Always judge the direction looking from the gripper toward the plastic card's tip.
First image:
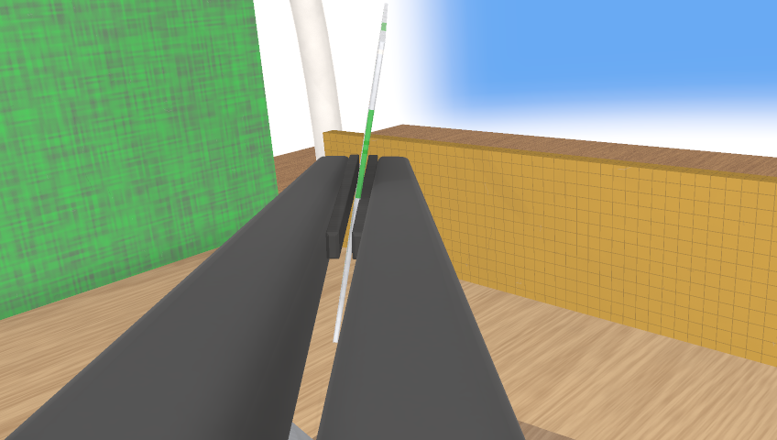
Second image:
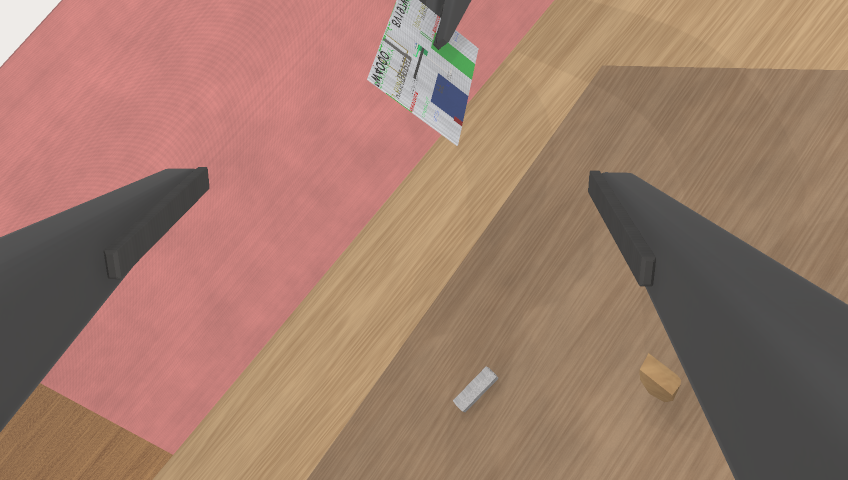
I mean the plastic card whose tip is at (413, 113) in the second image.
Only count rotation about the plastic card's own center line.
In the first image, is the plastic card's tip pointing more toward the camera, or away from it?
away
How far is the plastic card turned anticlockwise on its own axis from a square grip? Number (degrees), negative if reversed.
-9
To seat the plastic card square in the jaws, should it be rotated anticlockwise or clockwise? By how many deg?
anticlockwise, 9°
